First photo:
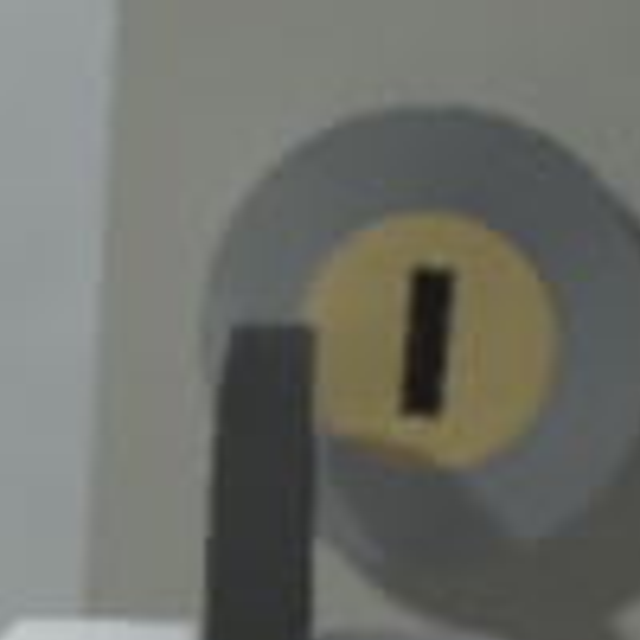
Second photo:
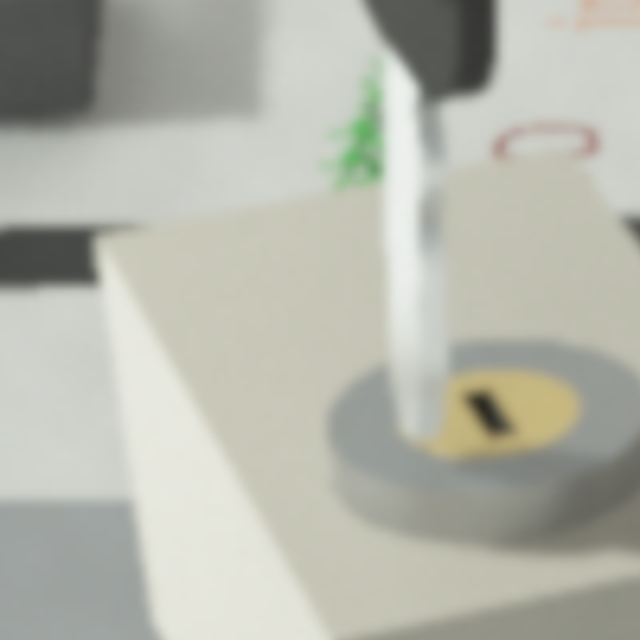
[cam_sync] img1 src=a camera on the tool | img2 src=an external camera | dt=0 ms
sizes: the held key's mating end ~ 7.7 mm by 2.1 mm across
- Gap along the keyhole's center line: 2.1 mm
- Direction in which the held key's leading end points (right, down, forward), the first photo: [-0.01, -0.39, 0.92]
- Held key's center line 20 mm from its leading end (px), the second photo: (418, 202)
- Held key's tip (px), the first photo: (299, 416)
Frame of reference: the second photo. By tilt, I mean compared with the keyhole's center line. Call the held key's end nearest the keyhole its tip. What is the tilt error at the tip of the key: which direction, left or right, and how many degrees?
Left, 5°
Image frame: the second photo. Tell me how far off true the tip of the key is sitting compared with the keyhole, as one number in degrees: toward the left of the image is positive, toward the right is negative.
5°
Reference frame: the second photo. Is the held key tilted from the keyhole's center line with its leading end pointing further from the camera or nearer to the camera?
Further
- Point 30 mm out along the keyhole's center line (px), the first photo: (390, 423)
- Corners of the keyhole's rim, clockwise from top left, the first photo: (411, 265), (456, 269), (442, 419), (397, 415)
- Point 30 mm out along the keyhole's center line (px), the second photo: (449, 59)
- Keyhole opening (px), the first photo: (426, 343)
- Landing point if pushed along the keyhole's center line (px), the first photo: (303, 410)
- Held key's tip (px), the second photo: (420, 431)
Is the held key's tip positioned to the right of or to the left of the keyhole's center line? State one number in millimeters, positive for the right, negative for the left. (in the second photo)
-5.2
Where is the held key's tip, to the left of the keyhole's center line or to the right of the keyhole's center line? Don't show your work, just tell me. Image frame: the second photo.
Left
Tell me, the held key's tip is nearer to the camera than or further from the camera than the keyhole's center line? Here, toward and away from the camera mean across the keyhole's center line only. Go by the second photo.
Nearer
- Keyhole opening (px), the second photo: (489, 413)
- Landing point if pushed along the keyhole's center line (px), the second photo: (423, 455)
